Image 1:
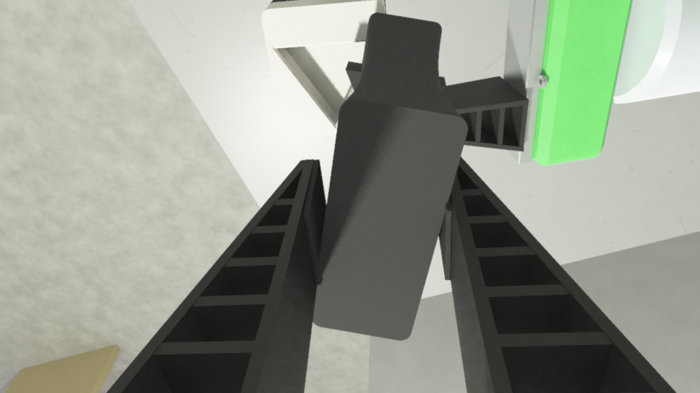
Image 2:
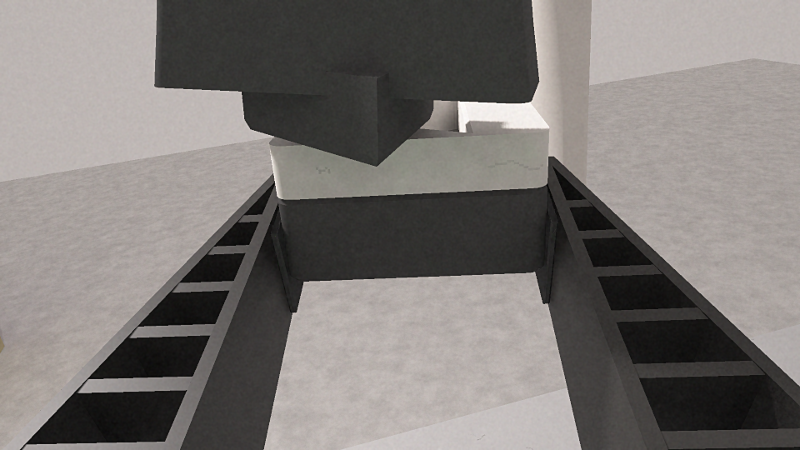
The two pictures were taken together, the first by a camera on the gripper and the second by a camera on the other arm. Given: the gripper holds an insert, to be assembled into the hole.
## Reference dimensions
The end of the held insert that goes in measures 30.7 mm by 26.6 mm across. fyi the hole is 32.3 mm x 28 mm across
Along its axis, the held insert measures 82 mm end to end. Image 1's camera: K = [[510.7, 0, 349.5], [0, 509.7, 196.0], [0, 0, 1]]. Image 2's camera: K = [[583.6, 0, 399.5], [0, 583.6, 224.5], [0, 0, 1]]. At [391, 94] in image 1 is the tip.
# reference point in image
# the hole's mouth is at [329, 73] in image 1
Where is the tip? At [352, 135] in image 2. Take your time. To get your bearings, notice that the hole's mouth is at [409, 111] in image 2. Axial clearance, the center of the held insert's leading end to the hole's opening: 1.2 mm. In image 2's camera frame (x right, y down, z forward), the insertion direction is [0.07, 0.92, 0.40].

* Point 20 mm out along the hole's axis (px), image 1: [322, 97]
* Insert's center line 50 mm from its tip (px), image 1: [385, 161]
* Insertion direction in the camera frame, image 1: [0.06, -0.55, 0.83]
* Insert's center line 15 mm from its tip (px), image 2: [348, 29]
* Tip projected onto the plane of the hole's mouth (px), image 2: [353, 143]
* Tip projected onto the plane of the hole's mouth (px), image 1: [391, 92]
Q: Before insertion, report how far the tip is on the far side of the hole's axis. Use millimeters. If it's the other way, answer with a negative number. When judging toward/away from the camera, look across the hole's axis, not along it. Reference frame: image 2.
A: -19.0
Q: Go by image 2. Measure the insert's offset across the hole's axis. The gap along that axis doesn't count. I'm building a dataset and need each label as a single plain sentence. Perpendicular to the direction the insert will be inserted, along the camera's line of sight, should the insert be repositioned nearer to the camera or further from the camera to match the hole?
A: It should be repositioned further from the camera.
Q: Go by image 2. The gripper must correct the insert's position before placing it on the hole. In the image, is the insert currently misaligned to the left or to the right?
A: To the left
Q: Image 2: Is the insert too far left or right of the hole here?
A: left
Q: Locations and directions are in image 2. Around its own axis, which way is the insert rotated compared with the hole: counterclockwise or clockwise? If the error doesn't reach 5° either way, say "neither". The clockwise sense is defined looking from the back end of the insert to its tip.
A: Clockwise
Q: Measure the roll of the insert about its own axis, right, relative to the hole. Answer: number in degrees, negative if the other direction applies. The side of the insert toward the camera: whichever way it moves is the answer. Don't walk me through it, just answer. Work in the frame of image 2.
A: -13
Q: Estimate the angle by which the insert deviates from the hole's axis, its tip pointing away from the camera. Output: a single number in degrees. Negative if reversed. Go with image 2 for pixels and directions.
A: -1
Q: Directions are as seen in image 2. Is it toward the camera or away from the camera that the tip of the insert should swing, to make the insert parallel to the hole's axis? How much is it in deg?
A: Away, 1°
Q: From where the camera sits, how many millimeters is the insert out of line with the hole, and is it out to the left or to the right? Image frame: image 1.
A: 20.9 mm, to the right
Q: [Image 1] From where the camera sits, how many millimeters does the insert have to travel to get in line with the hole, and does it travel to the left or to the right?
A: 20.9 mm, to the left
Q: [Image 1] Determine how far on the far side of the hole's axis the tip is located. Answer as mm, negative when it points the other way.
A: +3.8
